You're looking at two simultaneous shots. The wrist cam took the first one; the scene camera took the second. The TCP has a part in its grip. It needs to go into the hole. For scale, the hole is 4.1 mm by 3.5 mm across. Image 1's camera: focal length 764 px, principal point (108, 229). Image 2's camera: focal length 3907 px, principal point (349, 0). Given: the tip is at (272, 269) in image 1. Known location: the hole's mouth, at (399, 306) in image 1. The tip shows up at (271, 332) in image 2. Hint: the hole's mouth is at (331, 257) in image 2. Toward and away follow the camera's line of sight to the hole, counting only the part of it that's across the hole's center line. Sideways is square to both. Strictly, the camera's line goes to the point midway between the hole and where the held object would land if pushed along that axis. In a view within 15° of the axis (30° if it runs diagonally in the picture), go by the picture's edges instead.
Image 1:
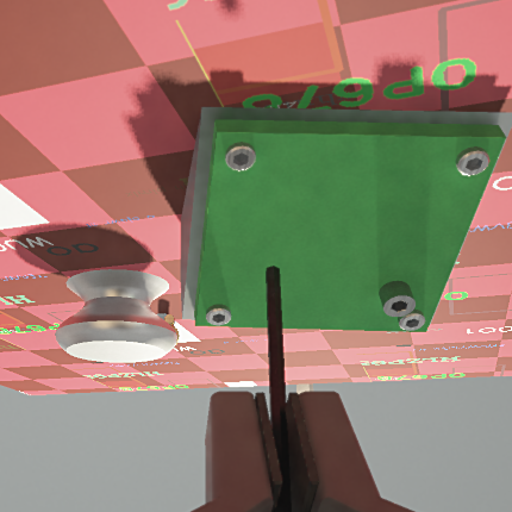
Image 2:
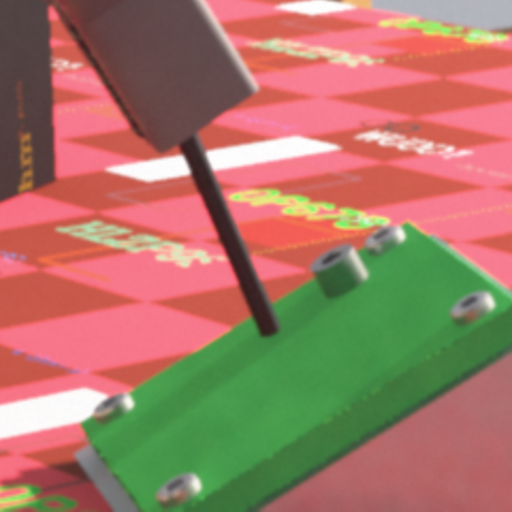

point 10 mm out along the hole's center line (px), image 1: (410, 338)
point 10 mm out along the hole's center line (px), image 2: (300, 202)
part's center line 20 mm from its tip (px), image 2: (219, 212)
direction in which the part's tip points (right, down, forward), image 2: [0.36, 0.88, 0.31]
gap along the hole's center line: 5.7 mm
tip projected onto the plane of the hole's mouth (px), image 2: (290, 365)
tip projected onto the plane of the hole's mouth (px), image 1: (269, 252)
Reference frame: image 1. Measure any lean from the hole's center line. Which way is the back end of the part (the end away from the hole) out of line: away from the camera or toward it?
Away from the camera
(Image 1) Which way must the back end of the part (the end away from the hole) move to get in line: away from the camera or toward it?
Toward it
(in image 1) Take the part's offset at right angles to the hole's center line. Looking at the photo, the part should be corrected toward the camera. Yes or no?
No
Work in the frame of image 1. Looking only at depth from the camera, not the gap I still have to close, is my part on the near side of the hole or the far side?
It's on the near side.
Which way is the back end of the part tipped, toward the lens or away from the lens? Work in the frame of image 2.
Toward the lens
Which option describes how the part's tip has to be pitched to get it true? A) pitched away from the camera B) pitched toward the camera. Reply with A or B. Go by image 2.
B
